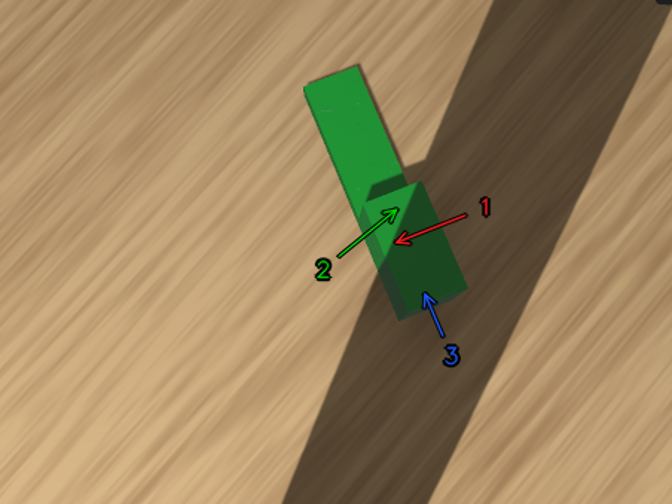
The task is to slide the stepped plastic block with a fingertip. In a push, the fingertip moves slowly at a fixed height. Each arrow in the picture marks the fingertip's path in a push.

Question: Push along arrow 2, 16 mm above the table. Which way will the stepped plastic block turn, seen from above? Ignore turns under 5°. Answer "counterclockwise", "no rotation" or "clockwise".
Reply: clockwise
